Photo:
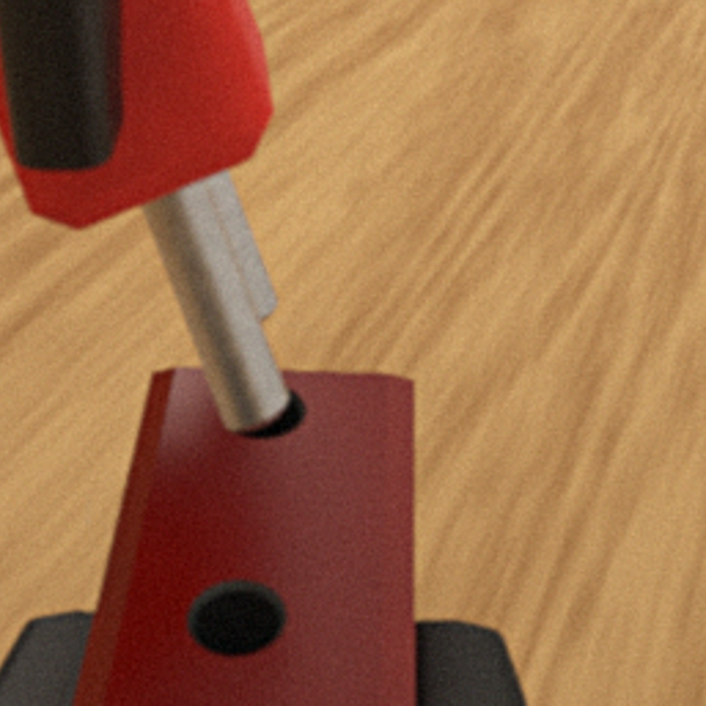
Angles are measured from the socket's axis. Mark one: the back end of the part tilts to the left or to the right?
left
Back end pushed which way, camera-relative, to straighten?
Toward the camera.
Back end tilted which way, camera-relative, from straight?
Away from the camera.
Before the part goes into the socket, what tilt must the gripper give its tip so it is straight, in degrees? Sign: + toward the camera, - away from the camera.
-16°
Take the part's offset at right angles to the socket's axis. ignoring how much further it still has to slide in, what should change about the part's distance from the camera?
make it closer
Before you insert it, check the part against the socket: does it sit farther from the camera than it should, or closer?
Farther
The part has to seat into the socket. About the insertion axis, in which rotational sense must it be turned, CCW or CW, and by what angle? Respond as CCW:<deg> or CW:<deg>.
CW:9
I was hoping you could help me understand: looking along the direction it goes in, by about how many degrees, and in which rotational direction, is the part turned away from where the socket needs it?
9° counterclockwise
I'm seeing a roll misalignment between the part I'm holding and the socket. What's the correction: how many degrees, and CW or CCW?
9° CW
